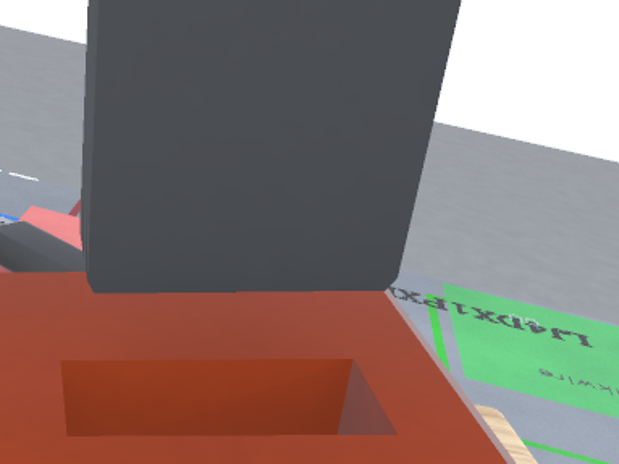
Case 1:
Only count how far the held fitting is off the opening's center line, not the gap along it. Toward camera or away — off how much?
3 mm away from the camera.
